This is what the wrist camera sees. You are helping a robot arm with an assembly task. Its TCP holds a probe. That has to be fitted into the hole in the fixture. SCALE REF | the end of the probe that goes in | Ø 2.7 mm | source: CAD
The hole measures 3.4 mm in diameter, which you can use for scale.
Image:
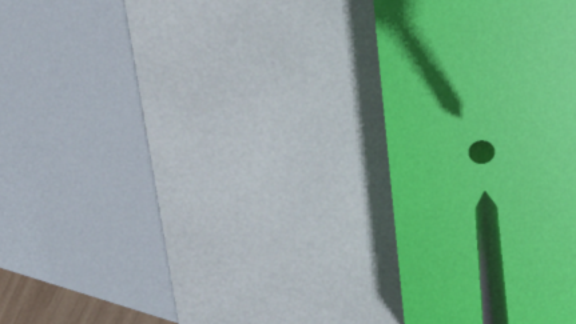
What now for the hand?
It's lined up and straight, so slide it straight in.
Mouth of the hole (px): (481, 152)
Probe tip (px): (484, 192)
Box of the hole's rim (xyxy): [468, 140, 495, 164]
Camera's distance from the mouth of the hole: 17.5 cm
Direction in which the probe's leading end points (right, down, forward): [-0.02, -0.37, 0.93]
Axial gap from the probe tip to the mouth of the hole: 10 mm
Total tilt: 0 degrees
